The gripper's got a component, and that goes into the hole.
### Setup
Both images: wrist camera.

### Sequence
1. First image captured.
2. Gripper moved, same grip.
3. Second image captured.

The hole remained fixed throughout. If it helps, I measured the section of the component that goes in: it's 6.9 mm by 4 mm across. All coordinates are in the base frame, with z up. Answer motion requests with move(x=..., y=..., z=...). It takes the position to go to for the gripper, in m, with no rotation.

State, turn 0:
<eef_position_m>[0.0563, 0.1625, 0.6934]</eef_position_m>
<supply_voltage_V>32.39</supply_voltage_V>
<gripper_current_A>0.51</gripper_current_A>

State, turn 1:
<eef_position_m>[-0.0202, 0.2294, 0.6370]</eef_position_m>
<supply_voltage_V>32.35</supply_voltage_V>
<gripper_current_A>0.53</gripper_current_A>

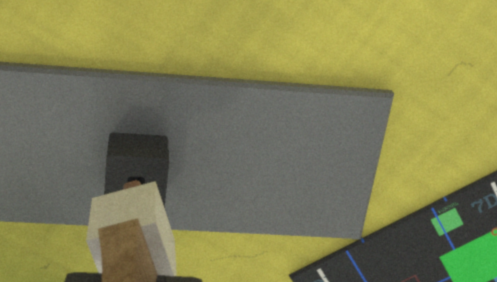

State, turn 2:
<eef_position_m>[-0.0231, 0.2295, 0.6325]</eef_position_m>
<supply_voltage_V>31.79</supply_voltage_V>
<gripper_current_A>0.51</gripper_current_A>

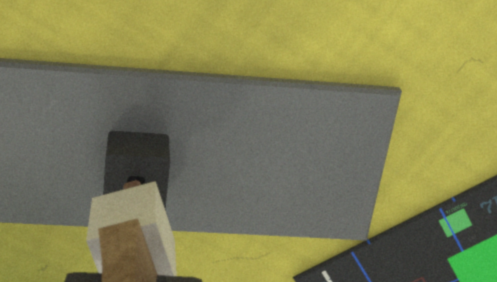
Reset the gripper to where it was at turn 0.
move(x=0.0563, y=0.1625, z=0.6934)
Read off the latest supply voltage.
31.79 V
